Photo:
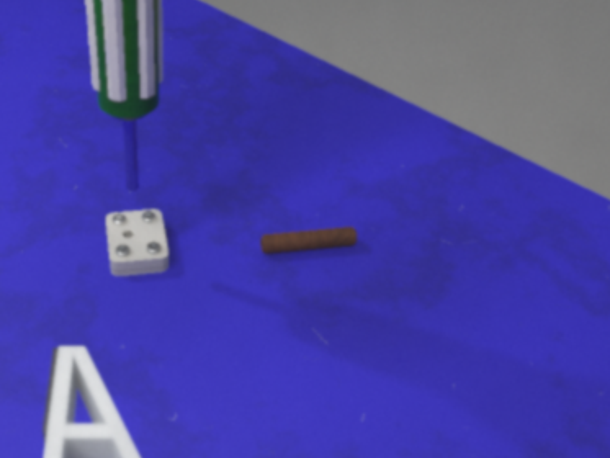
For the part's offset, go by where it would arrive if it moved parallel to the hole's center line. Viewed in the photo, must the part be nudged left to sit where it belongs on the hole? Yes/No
Yes

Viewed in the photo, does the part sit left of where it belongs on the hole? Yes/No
No

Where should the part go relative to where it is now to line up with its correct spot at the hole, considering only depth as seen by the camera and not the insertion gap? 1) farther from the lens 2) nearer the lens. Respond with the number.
1

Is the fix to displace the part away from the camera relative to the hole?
Yes
